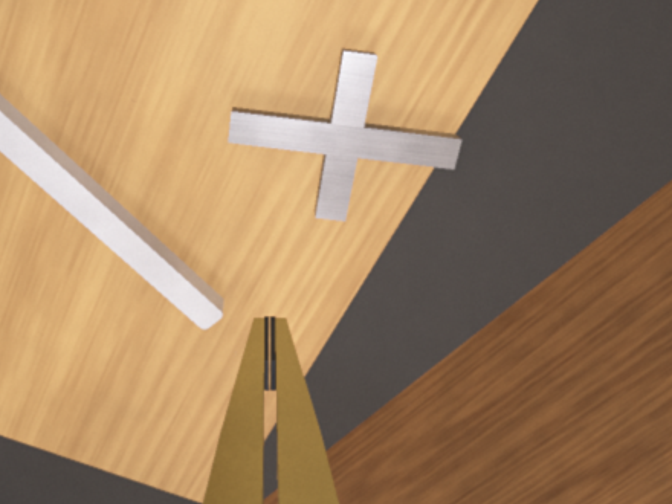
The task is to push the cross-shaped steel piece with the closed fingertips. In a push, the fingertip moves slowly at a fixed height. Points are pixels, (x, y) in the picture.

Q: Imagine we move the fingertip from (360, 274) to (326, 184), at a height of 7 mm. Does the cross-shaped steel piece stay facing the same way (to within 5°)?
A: No
